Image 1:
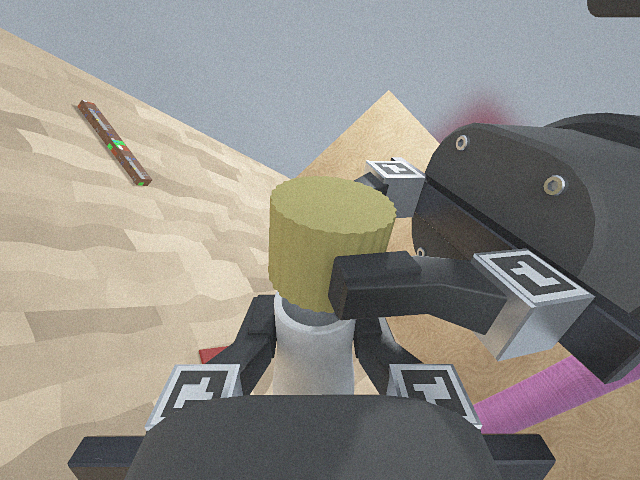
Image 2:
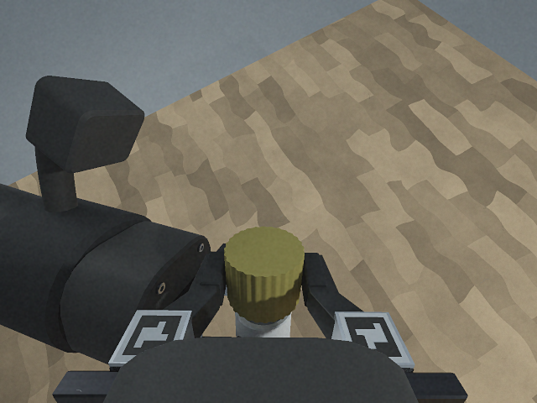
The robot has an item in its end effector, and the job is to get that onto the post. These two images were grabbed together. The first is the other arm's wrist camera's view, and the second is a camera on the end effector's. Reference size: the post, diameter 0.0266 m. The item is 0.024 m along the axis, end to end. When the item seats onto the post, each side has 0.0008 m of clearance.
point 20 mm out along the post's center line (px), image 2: (263, 270)
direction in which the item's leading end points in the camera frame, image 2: [-0.02, 0.89, 0.46]
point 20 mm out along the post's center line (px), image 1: (317, 248)
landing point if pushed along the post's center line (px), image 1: (321, 297)
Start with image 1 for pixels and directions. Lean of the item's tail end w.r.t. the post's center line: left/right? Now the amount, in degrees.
right, 5°
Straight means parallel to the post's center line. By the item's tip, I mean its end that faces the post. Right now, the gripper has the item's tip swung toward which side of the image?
Left
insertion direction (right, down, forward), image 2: [-0.02, 0.93, 0.38]
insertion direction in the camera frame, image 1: [-0.03, 0.82, 0.57]
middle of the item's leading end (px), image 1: (322, 272)
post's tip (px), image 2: (263, 306)
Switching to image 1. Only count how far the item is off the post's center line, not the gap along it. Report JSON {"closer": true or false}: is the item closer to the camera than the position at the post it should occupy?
{"closer": false}
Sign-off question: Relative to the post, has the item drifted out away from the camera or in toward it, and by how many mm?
Out away from the camera, 1 mm
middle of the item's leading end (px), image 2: (263, 291)
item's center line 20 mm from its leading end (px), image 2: (264, 255)
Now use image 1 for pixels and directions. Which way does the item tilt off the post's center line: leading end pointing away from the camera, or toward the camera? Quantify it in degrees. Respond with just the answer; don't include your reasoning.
toward, 2°
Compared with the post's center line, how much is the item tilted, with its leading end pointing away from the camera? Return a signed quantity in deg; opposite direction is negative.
-2
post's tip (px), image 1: (315, 298)
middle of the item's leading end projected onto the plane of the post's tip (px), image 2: (263, 309)
